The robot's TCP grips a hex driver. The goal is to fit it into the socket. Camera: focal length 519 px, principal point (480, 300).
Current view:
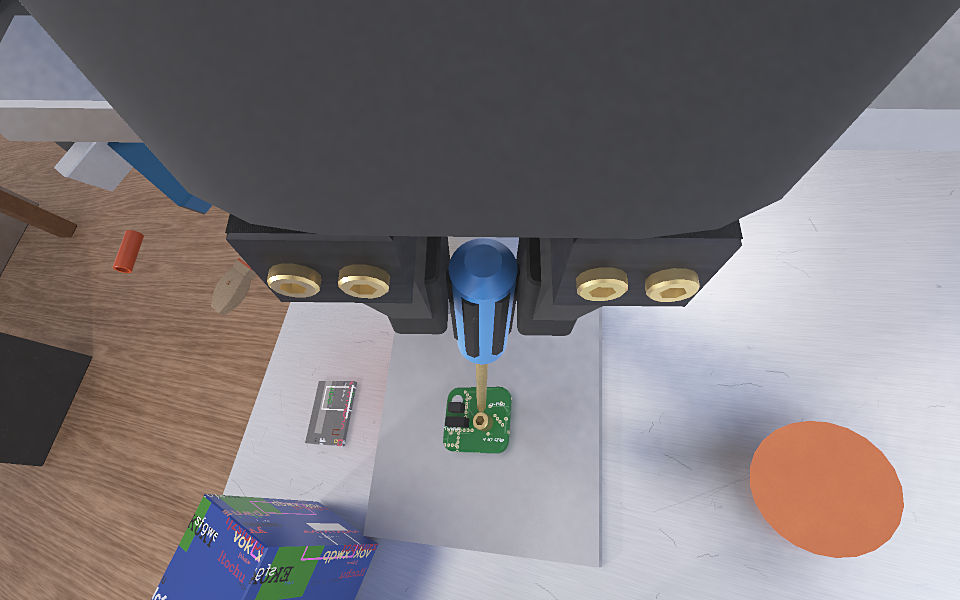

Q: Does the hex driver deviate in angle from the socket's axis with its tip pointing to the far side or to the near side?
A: far side
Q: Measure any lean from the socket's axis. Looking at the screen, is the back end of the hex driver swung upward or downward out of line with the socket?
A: upward
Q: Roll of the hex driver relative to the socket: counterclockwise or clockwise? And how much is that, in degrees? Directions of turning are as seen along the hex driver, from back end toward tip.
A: Can't tell exactly from this view: somewhere between 6° clockwise and 25° counterclockwise. I'd look again from closer, or from another side.
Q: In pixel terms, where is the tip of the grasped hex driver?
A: (481, 407)
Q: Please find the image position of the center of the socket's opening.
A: (479, 420)
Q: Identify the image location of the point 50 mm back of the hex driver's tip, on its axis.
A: (481, 375)
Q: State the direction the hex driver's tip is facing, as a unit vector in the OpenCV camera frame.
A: [0.00, 0.40, 0.92]
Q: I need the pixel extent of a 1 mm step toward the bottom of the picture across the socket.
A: 2.5
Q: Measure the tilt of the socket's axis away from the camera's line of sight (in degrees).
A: 28°
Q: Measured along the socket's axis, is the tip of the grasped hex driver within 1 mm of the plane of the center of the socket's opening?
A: yes
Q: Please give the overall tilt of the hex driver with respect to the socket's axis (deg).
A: 26°
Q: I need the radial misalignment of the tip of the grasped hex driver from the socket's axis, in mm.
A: 5 mm
